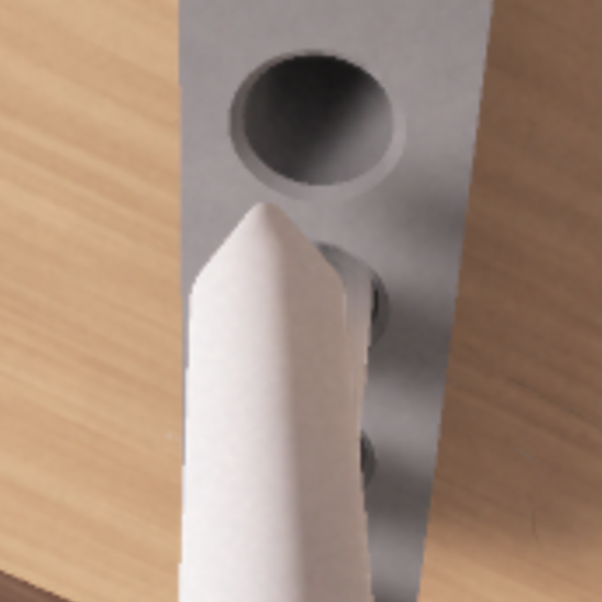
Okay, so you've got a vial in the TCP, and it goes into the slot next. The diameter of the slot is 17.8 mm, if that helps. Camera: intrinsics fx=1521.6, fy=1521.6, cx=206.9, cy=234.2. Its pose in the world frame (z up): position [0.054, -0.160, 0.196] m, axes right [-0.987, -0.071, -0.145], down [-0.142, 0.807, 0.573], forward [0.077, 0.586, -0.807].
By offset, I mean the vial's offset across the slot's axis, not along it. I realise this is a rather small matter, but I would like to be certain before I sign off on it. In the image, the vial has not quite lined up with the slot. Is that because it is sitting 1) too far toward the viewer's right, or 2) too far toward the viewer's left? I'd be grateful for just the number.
2
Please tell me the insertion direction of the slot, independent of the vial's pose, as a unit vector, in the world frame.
[0.00, 0.00, -1.00]
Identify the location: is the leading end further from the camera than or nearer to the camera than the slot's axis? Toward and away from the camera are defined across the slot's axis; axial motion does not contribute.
further
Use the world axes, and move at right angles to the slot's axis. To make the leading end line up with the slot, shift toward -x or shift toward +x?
-x
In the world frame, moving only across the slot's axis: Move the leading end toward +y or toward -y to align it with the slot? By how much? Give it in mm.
-y, 4.4 mm
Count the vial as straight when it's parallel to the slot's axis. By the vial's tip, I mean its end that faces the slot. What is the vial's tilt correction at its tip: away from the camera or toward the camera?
The tip needs 2° away from the camera.
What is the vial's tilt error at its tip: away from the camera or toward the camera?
The tip is off by 2° toward the camera.
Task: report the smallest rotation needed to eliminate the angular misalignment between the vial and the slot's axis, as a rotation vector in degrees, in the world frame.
[3, 8, 0]
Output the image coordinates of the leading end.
[266, 217]
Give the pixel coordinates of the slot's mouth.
[316, 128]
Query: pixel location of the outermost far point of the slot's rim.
[304, 190]
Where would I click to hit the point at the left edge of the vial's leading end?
[248, 215]
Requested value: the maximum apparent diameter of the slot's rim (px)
153 px
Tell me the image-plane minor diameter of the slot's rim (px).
130 px
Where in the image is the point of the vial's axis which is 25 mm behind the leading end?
[270, 373]
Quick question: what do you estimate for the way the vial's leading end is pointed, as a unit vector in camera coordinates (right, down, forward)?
[0.02, -0.62, 0.78]
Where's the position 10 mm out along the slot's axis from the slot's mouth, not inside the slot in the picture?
[308, 174]
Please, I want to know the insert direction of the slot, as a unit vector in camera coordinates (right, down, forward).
[0.15, -0.57, 0.81]
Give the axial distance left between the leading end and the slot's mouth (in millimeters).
12.9 mm
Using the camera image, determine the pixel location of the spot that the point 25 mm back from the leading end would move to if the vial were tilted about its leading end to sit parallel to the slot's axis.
[237, 360]
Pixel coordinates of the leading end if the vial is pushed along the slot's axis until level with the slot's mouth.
[278, 155]
